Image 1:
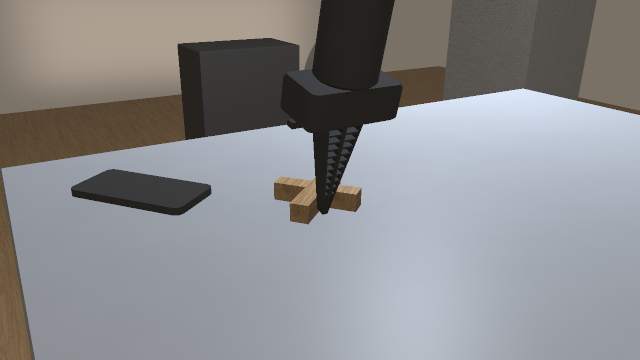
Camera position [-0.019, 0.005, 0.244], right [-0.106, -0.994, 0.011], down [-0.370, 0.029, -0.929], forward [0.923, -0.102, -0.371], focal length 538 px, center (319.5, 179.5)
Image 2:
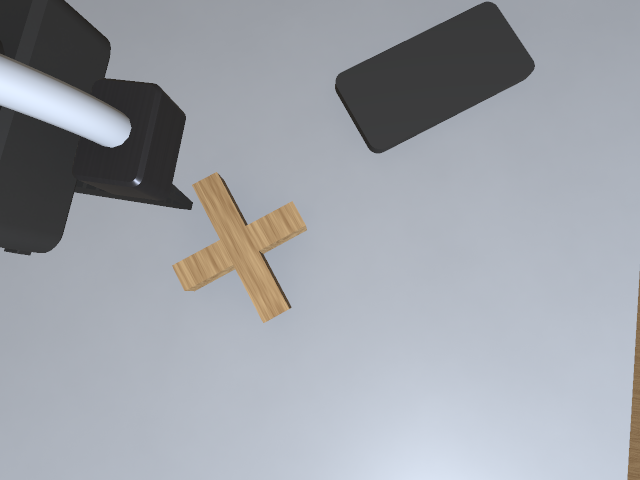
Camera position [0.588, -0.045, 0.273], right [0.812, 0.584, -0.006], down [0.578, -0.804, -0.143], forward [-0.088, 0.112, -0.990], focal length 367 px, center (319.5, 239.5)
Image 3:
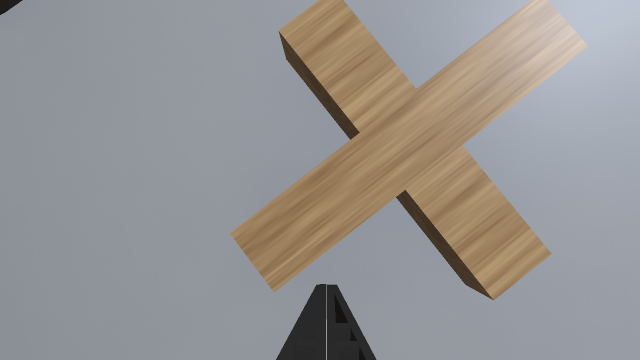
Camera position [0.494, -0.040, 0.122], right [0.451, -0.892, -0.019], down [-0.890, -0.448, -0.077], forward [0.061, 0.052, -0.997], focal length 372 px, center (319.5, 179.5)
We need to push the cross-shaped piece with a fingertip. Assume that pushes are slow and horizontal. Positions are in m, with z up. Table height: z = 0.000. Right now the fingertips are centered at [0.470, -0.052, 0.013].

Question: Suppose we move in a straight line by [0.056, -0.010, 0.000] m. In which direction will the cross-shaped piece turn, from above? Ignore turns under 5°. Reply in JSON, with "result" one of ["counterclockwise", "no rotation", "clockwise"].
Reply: {"result": "counterclockwise"}

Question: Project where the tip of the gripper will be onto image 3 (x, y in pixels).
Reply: [442, 144]

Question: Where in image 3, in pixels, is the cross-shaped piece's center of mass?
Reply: [403, 145]

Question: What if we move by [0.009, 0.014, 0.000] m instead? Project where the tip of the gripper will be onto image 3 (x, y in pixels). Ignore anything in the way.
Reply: [297, 251]

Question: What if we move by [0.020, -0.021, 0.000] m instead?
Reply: [422, 272]
